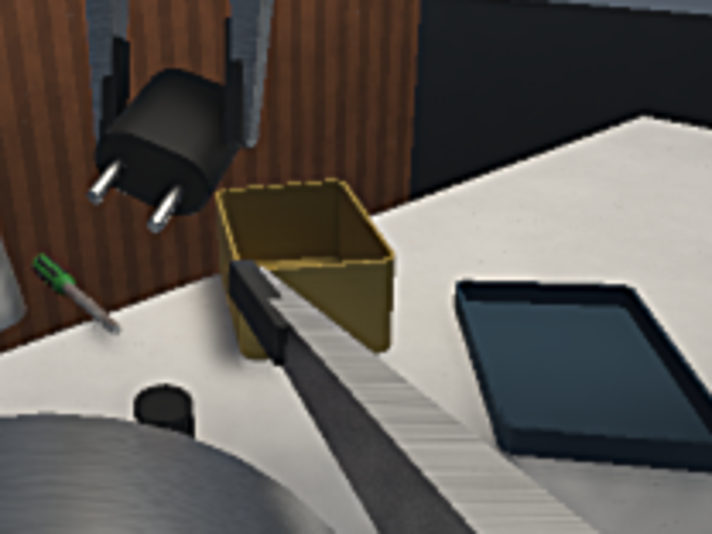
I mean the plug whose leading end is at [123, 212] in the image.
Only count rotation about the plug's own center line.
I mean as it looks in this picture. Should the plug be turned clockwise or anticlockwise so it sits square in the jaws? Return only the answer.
anticlockwise
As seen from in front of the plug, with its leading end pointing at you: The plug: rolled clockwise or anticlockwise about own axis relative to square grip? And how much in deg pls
clockwise, 30 degrees
